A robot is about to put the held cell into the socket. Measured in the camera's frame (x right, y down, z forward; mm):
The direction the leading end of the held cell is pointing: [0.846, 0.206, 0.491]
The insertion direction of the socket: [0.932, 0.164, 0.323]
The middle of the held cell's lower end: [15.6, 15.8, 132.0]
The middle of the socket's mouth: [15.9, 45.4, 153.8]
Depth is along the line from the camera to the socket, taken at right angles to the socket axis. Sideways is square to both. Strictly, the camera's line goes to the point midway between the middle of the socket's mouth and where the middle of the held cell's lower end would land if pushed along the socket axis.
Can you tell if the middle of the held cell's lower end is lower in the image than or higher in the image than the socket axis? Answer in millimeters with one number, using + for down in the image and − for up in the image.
-24.5
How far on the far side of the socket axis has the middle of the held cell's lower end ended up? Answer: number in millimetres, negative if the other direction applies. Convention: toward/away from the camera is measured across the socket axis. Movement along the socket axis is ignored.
-24.5
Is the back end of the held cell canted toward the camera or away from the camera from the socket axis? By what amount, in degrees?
Toward, 11°
